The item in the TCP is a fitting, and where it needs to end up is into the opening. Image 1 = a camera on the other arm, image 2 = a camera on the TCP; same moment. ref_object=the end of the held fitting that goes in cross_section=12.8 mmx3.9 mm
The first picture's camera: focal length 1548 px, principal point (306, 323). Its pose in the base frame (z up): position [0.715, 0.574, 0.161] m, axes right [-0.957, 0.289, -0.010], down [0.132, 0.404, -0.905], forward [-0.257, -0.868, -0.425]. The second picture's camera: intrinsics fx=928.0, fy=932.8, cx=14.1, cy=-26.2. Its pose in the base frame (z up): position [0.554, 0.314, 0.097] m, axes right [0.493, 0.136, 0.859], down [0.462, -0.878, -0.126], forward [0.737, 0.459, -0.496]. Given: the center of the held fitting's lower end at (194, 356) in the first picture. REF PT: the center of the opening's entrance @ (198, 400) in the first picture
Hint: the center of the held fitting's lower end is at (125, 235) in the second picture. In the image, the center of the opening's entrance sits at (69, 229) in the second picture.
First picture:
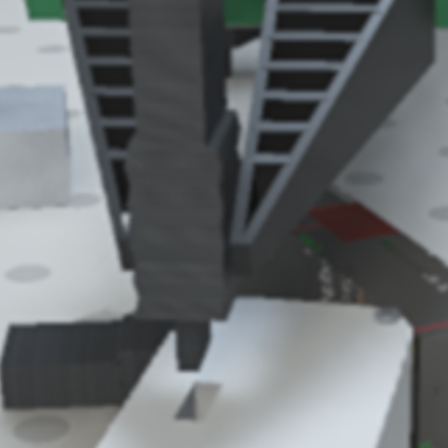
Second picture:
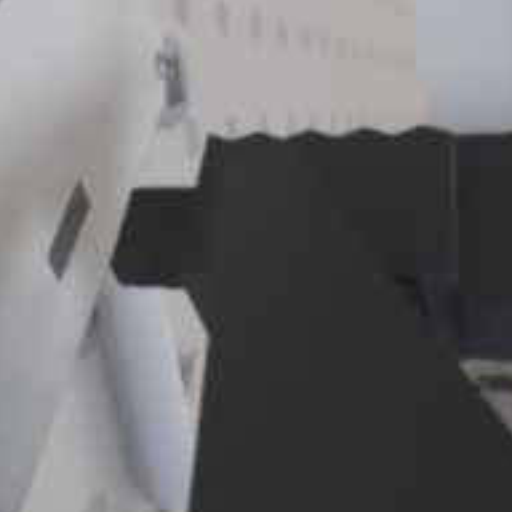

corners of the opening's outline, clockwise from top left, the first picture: (194, 381), (223, 383), (202, 421), (173, 419)
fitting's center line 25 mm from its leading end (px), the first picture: (188, 218)
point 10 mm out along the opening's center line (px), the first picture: (196, 348)
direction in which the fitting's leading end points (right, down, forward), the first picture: [0.01, 0.91, 0.42]
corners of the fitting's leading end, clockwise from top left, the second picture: (131, 189), (140, 207), (118, 283), (108, 266)
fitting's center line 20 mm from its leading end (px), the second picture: (277, 237)
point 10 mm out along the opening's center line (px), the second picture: (137, 230)
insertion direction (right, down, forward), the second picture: [-0.86, 0.13, 0.50]
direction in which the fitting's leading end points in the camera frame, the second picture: [-0.86, 0.12, 0.50]
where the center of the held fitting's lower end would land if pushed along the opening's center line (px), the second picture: (69, 234)
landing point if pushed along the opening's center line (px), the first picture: (196, 399)

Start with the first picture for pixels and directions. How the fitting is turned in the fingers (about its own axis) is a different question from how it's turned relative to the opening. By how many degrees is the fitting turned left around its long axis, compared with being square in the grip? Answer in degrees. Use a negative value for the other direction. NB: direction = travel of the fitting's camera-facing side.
0

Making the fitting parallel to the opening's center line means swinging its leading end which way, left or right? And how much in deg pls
0°

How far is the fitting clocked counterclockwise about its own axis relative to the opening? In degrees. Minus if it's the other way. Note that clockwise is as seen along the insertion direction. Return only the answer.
5
